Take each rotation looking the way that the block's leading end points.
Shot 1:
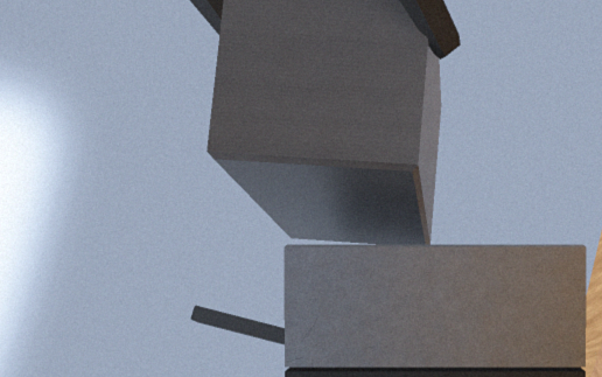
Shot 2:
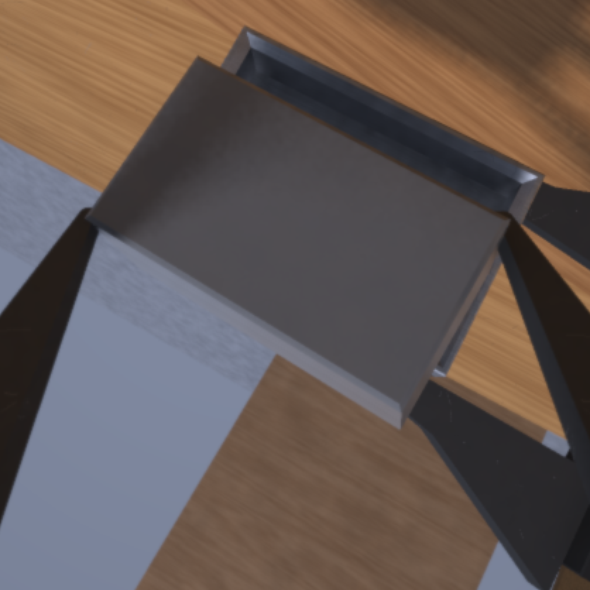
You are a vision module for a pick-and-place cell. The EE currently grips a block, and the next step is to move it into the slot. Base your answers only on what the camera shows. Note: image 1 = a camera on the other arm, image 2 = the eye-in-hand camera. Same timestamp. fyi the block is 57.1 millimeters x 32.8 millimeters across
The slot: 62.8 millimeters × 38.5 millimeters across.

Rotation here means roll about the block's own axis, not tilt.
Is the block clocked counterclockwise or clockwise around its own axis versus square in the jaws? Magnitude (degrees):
Clockwise, 31°

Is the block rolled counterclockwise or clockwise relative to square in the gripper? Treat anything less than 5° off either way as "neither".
Clockwise

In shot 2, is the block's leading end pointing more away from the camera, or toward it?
Away
